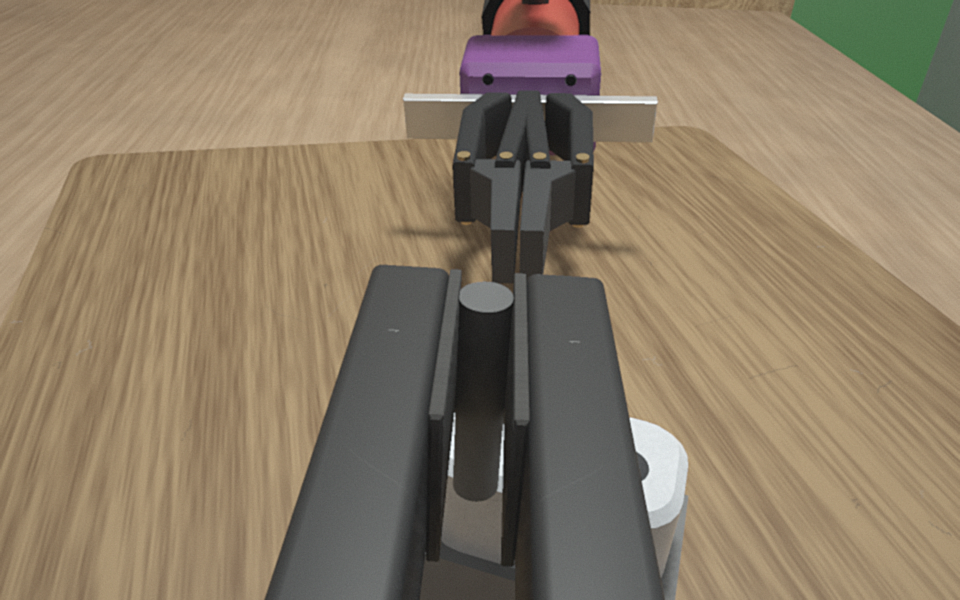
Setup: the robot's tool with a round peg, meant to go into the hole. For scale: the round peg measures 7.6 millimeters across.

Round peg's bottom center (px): (475, 484)
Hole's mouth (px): (623, 465)
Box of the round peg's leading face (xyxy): [452, 467, 498, 501]
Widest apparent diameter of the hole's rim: 53 px
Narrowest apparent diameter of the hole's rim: 36 px
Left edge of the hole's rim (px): (597, 460)
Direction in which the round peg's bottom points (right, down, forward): [-0.04, 0.83, 0.56]
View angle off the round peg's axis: 43°
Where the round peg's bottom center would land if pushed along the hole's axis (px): (475, 488)
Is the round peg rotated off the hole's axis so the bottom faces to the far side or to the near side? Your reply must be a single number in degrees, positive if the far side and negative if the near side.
0
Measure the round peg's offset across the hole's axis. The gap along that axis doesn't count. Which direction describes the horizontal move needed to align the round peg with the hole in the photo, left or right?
Right
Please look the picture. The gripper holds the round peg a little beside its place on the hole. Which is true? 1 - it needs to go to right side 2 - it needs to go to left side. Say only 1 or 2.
1
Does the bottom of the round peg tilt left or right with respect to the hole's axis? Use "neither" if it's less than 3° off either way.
neither
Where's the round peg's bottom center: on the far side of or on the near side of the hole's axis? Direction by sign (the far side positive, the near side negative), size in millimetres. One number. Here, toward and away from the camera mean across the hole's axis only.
-11
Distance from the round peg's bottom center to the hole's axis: 27 mm
